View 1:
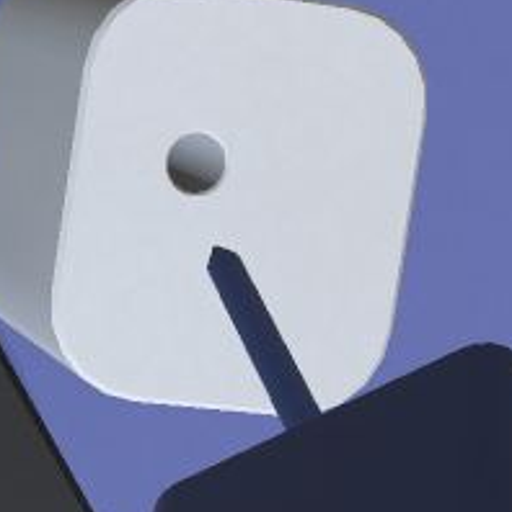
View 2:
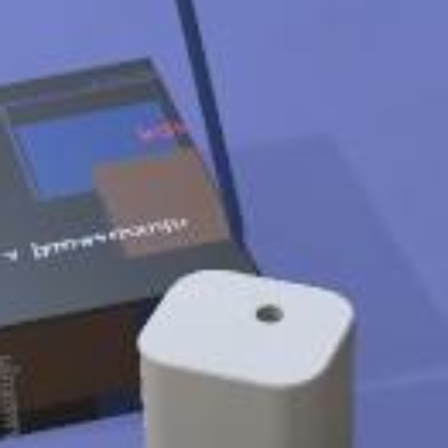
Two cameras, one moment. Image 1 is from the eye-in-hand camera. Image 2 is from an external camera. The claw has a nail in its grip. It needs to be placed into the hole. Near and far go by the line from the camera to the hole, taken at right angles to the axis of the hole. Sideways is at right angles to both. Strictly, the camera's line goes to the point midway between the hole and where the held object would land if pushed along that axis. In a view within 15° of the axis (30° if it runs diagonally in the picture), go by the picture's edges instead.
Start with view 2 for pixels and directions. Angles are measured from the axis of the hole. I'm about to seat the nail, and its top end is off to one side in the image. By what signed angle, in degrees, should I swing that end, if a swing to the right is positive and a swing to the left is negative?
10°

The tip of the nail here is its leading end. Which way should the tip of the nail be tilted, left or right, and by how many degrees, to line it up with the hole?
Left, 10 degrees

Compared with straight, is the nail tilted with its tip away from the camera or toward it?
It's tilted with its tip toward the camera.

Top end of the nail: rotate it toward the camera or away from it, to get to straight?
Toward

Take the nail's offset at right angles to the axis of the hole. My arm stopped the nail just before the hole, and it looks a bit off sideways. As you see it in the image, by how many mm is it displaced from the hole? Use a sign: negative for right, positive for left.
+3.5 mm

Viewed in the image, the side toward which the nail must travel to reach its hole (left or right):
Right

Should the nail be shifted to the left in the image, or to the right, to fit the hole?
It should be shifted to the right.

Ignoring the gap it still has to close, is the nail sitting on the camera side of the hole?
No

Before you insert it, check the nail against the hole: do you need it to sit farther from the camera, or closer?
Closer
